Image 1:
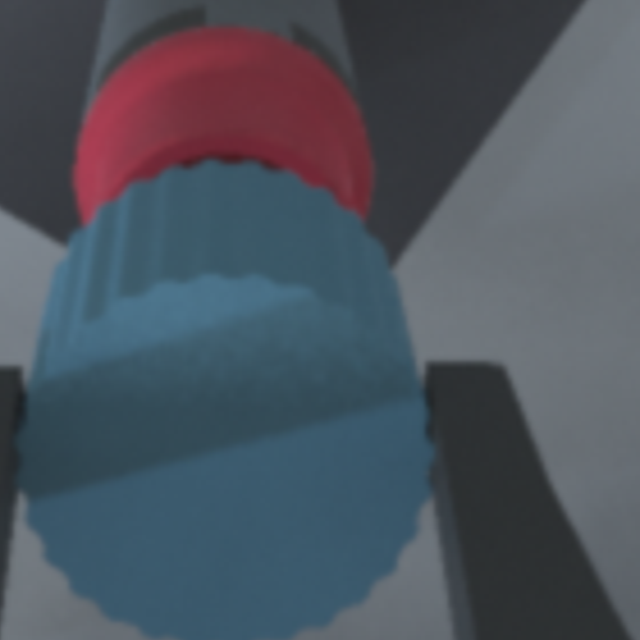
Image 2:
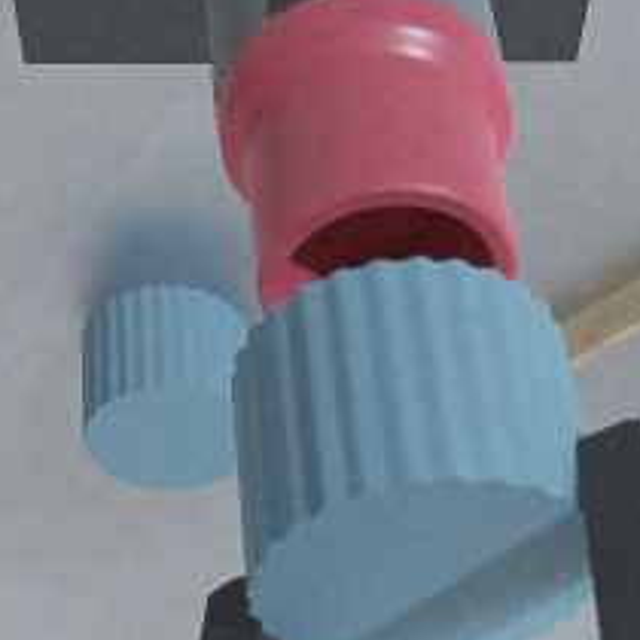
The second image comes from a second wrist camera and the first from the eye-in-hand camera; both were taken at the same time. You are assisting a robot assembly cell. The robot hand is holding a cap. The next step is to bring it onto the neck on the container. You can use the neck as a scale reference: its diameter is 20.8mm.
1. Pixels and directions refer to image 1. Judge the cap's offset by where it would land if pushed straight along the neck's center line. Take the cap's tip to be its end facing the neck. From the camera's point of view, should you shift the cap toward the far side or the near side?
The near side
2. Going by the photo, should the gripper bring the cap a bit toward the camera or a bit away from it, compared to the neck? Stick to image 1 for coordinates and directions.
A bit toward the camera, 0.9 mm.
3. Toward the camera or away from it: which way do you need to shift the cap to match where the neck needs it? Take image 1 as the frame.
Toward
